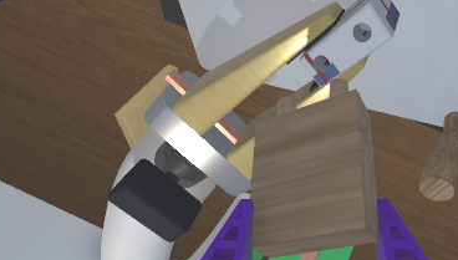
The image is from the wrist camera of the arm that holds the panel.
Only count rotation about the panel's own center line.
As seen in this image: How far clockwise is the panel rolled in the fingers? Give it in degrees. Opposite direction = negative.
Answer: -26
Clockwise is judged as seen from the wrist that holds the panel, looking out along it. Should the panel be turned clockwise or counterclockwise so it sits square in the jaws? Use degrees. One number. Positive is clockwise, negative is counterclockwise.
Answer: 26
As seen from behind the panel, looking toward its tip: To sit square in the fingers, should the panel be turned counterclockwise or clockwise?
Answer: Clockwise
